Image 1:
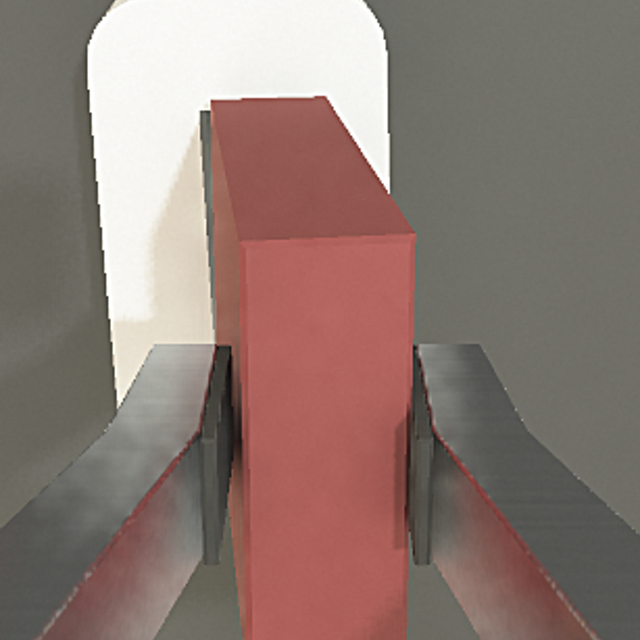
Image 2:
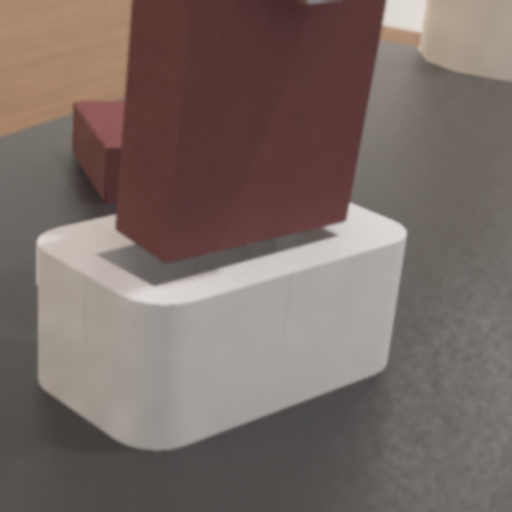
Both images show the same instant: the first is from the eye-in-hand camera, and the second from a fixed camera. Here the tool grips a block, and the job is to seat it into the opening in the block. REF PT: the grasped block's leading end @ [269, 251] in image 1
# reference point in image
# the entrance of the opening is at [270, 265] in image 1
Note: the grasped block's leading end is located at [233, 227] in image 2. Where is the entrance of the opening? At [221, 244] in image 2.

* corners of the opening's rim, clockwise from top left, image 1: [198, 110], [326, 104], [337, 408], [218, 416]
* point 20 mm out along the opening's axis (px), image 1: [274, 316]
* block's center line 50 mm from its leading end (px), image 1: [310, 403]
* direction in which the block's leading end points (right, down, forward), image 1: [-0.13, -0.25, 0.96]
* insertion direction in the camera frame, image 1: [-0.06, -0.26, 0.96]
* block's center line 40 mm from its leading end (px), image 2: [259, 33]
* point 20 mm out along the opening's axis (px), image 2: [228, 150]
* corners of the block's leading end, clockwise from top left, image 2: [119, 232], [293, 196], [341, 222], [165, 263]
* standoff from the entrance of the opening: 0.3 cm
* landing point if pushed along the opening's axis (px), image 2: [232, 241]
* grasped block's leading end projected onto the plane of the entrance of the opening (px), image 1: [269, 245]

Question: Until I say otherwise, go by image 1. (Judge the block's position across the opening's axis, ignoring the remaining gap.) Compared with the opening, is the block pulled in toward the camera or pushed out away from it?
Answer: Pulled in

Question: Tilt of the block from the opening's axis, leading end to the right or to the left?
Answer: left

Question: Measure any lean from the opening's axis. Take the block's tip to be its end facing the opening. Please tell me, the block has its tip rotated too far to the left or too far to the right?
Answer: Too far to the left.

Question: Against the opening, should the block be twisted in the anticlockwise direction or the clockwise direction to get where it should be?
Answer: anticlockwise

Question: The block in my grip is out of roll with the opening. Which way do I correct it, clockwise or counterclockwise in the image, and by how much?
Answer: Counterclockwise, by 2°.

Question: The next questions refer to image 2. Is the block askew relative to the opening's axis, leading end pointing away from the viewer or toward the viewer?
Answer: away
